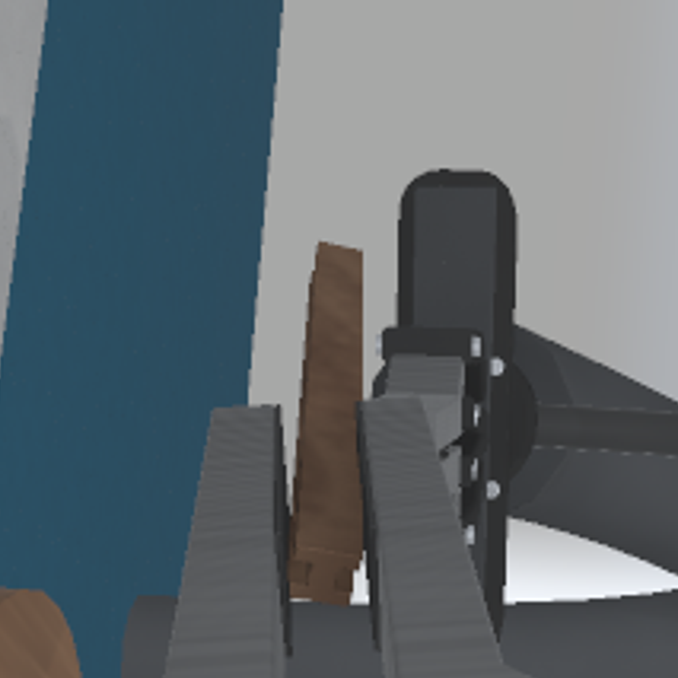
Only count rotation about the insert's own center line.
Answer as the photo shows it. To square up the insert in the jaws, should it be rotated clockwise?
no

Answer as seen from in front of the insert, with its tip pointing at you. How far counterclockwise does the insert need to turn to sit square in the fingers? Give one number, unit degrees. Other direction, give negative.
-14
